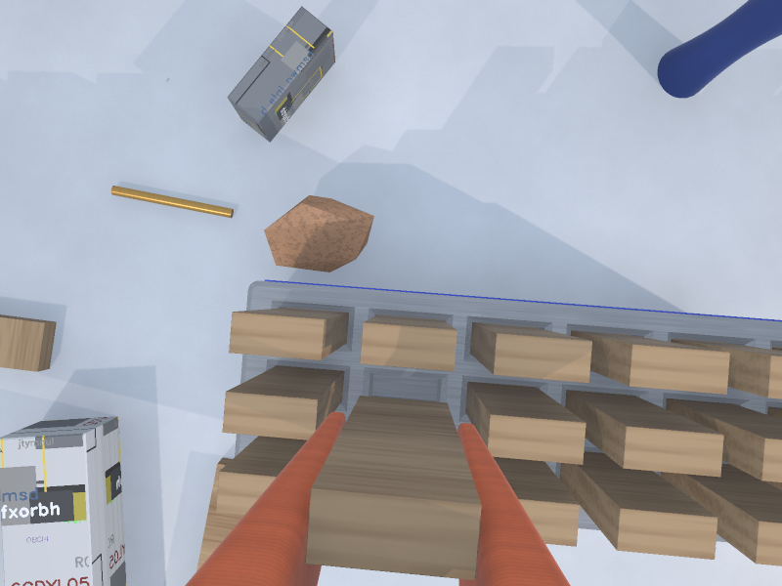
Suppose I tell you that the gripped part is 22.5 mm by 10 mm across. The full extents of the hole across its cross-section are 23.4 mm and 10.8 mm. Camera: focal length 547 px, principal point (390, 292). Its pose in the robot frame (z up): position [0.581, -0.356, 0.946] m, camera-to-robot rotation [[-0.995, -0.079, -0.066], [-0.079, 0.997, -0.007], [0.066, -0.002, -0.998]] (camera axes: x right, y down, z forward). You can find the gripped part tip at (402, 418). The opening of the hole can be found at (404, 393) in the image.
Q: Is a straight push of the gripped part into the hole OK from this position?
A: Yes. It's lined up and straight, so slide it straight in.

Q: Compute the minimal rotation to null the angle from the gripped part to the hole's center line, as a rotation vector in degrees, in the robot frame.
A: [0, 0, 0]

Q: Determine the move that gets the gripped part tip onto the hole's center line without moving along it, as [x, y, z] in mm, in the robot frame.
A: [-0.2, 0.0, 0.0]

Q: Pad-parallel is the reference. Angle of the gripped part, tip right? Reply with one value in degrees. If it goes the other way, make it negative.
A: 0

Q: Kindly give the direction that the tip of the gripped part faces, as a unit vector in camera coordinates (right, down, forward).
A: [0.04, 0.01, 1.00]

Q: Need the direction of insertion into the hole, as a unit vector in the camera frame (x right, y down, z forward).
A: [0.04, 0.01, 1.00]

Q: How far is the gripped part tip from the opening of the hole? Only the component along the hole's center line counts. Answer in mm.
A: Hard to tell when looking along the axis: probably 25 to 44 mm. A side view would help.

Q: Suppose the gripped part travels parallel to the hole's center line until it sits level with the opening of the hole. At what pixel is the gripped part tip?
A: (403, 393)
